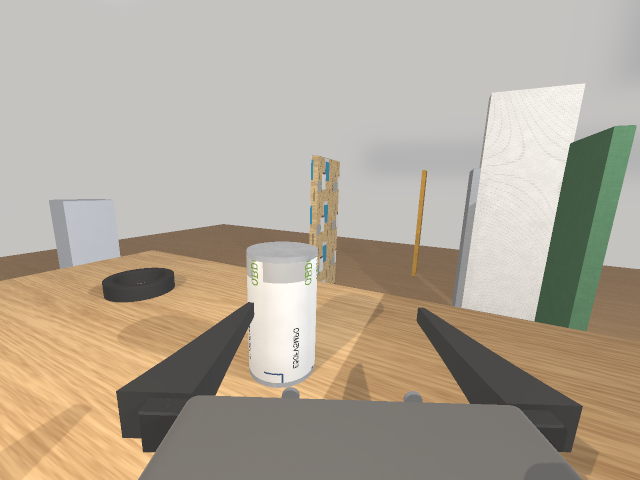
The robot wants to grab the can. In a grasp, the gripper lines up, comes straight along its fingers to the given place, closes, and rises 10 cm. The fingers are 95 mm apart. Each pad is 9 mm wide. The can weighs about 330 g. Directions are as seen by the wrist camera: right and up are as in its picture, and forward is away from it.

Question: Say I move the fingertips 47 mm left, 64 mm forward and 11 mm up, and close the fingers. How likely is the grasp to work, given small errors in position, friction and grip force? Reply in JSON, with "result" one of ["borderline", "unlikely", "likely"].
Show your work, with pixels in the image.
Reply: Open fingertips: (215, 275) and (331, 278)
Their height above the table: 106 mm
Way in: clear.
Between the pads: nothing. They close 2 mm short of it.
Answer: {"result": "unlikely"}

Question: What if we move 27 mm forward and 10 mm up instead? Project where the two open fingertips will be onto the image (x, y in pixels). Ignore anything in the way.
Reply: (264, 283) and (402, 287)

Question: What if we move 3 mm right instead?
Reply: (259, 309) and (422, 314)
